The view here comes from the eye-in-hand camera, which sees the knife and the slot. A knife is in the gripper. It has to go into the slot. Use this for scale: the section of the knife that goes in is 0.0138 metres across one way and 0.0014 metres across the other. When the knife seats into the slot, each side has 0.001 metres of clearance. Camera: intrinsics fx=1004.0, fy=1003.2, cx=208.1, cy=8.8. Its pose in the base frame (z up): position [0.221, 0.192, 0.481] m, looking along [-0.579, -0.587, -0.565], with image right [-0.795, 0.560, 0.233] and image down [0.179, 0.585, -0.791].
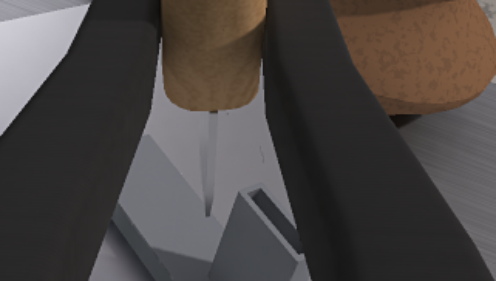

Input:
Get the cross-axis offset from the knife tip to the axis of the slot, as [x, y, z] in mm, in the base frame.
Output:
[-11.7, 9.1, 0.0]
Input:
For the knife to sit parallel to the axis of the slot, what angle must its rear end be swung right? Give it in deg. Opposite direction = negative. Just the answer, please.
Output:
9
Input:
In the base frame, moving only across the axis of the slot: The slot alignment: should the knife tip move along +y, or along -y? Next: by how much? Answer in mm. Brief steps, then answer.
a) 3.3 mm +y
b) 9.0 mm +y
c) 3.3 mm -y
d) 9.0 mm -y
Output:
Move right ≈ 14.3 mm, along [-0.62, 0.78, 0.00]
Move farther from the camera ≈ 3.5 mm, along [-0.78, -0.62, 0.00]
y: 14.3 × 0.78 + 3.5 × -0.62 = 9.0 mm
=> b
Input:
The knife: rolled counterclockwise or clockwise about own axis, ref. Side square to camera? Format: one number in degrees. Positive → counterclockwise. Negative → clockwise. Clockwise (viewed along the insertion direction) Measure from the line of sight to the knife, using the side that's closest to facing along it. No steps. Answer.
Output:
7
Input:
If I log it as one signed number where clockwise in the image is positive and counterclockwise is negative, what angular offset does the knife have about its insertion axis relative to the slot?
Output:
29°
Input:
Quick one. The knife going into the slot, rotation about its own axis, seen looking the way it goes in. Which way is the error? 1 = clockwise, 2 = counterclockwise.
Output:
1
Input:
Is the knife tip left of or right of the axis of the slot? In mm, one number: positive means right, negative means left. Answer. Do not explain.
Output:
-14.3
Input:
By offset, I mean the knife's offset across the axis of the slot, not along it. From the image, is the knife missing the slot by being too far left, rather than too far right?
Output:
Yes
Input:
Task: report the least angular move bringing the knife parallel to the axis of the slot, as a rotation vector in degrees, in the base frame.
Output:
[0, -14, 0]
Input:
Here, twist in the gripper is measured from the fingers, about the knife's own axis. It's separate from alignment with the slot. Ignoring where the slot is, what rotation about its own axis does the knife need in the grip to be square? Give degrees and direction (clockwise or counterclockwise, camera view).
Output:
7° clockwise
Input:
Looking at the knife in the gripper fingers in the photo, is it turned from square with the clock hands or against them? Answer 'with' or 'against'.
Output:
against
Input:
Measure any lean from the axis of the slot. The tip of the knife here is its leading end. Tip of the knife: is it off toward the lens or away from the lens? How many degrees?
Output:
Away from the lens, 11°
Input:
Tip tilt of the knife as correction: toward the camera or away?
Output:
As correction, the tip should be tilted 11° toward the camera.
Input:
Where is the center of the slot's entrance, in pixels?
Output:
[279, 220]
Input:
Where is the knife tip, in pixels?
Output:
[204, 193]
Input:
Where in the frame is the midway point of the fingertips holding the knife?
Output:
[212, 13]
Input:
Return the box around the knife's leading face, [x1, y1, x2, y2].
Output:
[200, 170, 209, 217]
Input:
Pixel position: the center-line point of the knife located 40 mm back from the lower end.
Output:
[211, 36]
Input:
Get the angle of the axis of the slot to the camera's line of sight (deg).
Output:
46°
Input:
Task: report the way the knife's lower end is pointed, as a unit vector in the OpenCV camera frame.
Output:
[-0.03, 0.73, 0.69]
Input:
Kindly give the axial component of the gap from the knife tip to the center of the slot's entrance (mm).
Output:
3.0 mm
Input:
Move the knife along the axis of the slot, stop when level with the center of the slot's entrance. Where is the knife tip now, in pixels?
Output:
[201, 204]
